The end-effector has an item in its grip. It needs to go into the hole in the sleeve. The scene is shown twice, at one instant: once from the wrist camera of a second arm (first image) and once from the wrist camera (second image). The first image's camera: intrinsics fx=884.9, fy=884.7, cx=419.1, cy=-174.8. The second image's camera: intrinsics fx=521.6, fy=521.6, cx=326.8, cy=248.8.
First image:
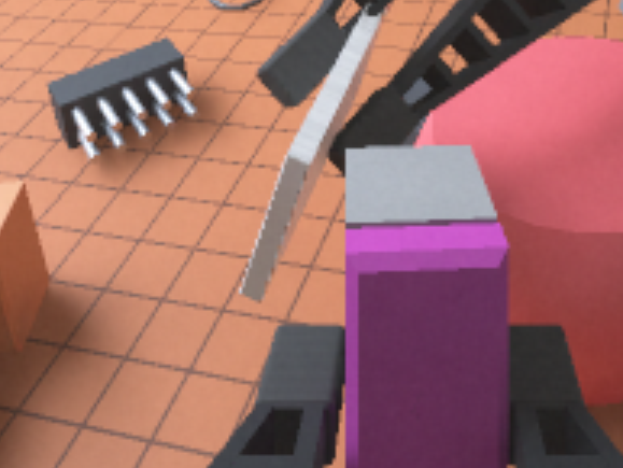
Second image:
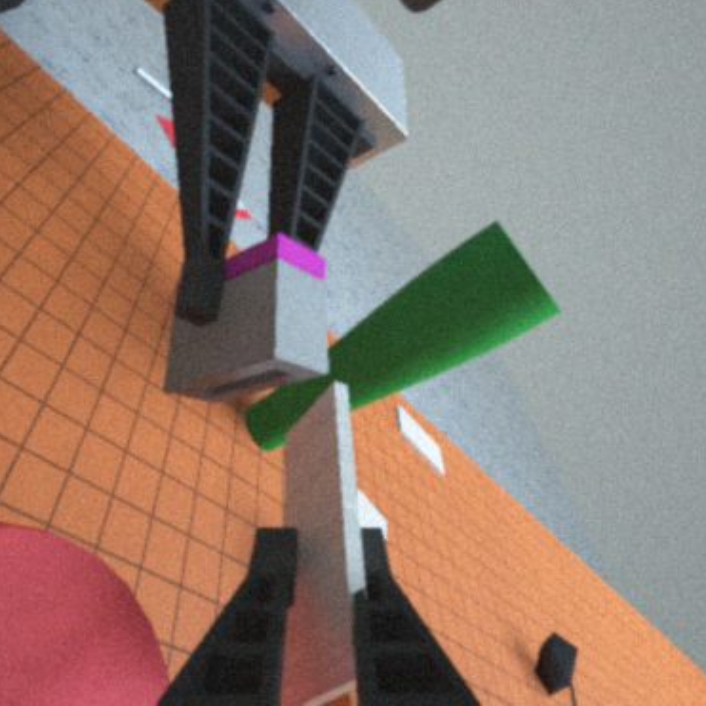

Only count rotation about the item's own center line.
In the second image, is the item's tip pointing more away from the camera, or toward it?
away

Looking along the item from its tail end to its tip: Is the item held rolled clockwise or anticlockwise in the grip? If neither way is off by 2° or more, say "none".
clockwise

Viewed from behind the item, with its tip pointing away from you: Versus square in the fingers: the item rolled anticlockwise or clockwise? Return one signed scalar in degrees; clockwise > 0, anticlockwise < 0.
29

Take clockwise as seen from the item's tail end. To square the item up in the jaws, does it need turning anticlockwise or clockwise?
anticlockwise
